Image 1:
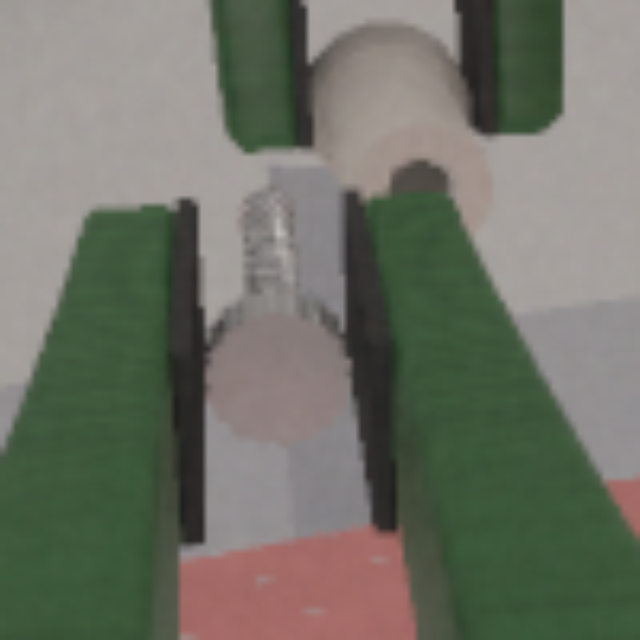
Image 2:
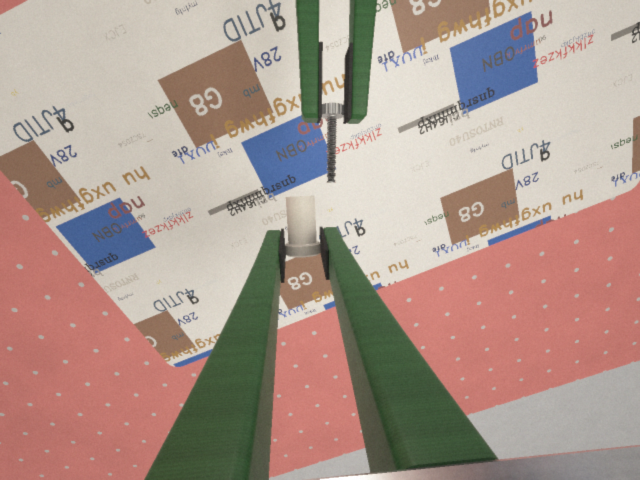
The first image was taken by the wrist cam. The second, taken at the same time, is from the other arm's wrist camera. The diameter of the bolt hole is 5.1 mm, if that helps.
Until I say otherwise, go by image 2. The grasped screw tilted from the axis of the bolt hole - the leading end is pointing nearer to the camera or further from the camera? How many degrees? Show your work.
Leading end at (331, 182)
20 mm back along its center line: (331, 131)
If it were straight, that would be at (329, 131)
The difference has a component of 0.0 px nearer to the camera
At about 0.52 px/mm, that's 0.0 / 0.52 = 0.0 mm
Its tail end leans asin(0.0 / 20) = 0° that way
Answer: 0 degrees

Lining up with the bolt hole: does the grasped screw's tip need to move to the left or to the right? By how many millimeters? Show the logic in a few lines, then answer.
Leading end at (331, 182), bolt hole at (300, 196)
Gap along the axis ≈ 4.7 mm
Pushed straight in, it lands at (331, 194)
Its miss has a component of 31.5 px to the right
Scale that way ≈ 2.47 px/mm
Offset = 31.5 / 2.47 = 12.8 mm
Answer: left, 12.8 mm

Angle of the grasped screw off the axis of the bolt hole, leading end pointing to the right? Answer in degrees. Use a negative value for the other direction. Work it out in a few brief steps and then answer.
Leading end at (331, 182)
20 mm back along its center line: (331, 131)
If it were straight, that would be at (329, 131)
The difference has a component of 2.8 px to the right
At about 2.54 px/mm, that's 2.8 / 2.54 = 1.1 mm
Its tail end leans asin(1.1 / 20) = 3° that way, so its leading end points to the left
Answer: -3

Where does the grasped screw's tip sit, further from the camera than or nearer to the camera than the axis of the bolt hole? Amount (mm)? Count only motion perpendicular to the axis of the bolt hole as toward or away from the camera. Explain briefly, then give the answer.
Image 2: leading end at (331, 182), bolt hole at (300, 196)
Image 1: leading end at (266, 208), bolt hole at (421, 193)
Let g be the gap along the axis, d the offset away from image 2's camera, and s the offset to the right in image 2
s ≈ 12.8 mm
In image 2 it looks 4.7 mm out along the axis: 1.0 g = 4.7
In image 1 it looks -3.4 mm out along the axis: 0.39 g + 0.85 d - 0.36 s = -3.4
Solving: g = 4.7 mm, d = -0.7 mm
Answer: nearer, 0.7 mm
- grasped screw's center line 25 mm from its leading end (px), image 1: (276, 350)
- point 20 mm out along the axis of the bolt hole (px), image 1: (463, 296)
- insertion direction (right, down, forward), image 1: [-0.13, -0.39, 0.91]
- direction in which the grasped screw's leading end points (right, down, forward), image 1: [-0.08, -0.39, 0.92]
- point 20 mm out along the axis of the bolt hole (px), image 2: (297, 145)
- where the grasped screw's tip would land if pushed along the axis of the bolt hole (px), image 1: (261, 186)
